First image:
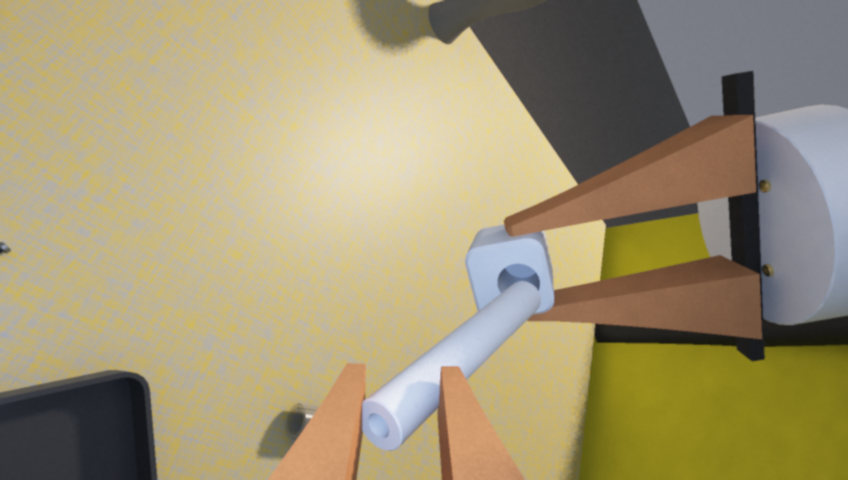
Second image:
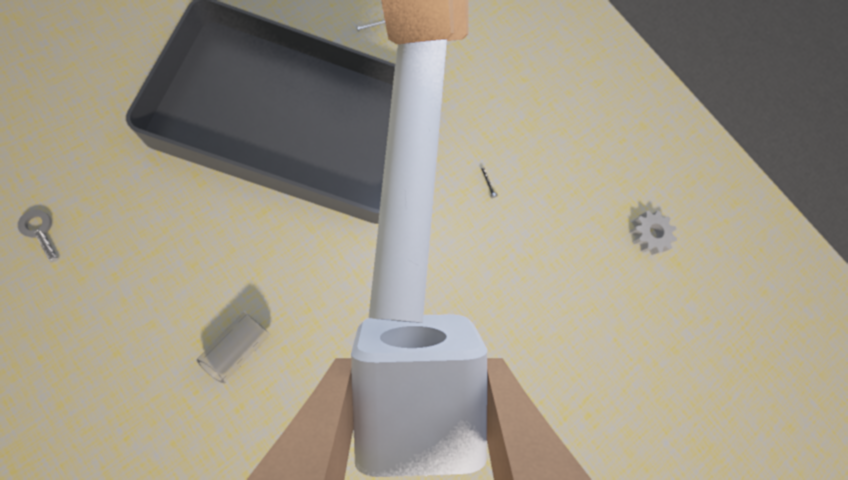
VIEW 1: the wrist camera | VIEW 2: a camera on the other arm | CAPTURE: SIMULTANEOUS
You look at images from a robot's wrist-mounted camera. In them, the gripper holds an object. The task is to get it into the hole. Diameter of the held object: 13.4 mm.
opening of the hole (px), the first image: (518, 283)
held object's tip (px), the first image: (524, 297)
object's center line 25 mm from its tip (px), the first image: (496, 321)
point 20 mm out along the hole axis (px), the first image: (515, 305)
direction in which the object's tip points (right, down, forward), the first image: [0.56, -0.24, 0.79]
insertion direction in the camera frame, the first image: [0.25, -0.30, 0.92]
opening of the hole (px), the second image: (413, 336)
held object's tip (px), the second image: (395, 320)
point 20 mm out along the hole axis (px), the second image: (412, 257)
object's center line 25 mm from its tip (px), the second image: (405, 221)
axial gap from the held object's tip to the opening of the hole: 5 mm
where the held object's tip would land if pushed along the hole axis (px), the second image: (395, 339)
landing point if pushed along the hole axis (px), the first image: (524, 292)
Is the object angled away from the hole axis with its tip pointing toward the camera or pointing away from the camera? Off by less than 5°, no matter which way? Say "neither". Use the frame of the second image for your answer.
toward
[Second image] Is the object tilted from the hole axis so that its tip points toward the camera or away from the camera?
toward
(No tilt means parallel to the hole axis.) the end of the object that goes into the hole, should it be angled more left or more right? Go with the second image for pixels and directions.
right
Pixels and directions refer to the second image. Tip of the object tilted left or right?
Left
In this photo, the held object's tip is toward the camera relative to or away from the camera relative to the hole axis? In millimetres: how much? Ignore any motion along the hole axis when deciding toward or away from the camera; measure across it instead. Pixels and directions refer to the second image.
toward, 2 mm
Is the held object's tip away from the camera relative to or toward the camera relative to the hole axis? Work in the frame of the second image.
toward
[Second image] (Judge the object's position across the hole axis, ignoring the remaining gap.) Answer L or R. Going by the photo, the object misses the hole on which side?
L
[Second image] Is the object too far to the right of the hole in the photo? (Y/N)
N
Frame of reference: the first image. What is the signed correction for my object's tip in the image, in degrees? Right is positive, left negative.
-20°
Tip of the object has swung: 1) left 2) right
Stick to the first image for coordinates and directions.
2
